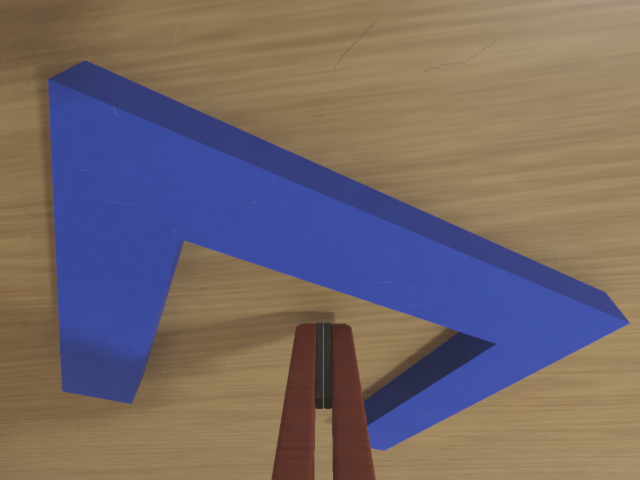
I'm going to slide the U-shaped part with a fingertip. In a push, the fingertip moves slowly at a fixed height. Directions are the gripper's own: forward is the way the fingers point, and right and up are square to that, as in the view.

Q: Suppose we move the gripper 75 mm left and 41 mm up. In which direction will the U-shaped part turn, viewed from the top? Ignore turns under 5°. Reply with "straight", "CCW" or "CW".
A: straight
